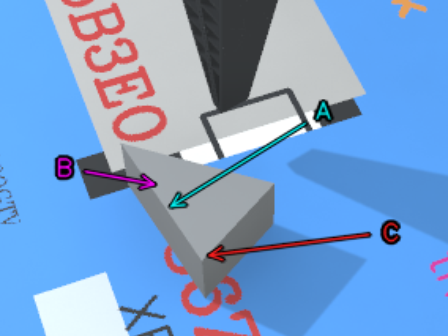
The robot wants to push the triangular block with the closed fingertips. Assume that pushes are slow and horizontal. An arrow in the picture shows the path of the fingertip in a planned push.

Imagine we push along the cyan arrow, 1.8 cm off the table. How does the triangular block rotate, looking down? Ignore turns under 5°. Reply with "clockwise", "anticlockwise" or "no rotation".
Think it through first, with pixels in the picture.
The push goes from (305, 123) to (171, 206).
In the picture, it goes mostly left.
The center of mass is at (200, 215). Projected to the push's height, it's at (199, 206).
The push's line passes above the center of mass.
Pushing left, above the center of mass, turns it counterclockwise.
Answer: anticlockwise
